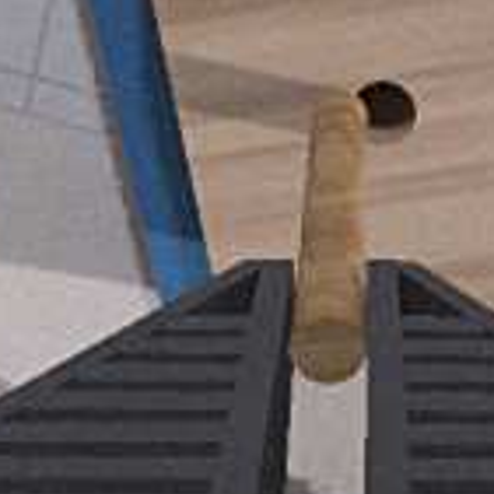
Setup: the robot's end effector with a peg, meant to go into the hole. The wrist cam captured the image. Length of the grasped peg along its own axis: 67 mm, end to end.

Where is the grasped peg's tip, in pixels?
(339, 116)
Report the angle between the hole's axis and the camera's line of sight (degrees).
18°
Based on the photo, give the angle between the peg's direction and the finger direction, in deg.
0°
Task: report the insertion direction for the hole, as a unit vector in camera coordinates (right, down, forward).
[-0.02, -0.41, 0.91]
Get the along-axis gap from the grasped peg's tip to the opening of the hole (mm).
0.1 mm
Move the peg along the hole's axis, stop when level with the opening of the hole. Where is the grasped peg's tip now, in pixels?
(339, 116)
